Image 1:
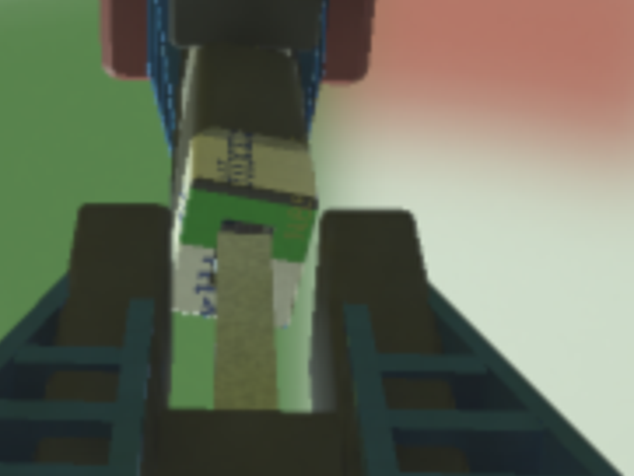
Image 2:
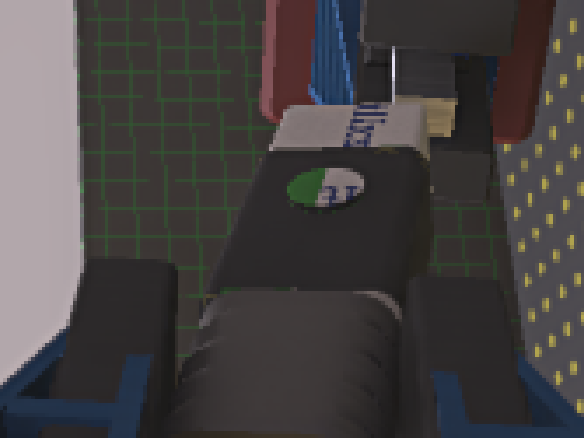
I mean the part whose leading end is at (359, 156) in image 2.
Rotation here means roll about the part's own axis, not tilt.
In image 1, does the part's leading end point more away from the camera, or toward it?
toward
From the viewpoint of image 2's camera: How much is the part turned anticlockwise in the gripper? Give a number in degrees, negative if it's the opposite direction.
9.5
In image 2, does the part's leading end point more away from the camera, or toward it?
away
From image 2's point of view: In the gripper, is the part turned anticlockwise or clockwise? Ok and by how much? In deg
anticlockwise, 9.5°
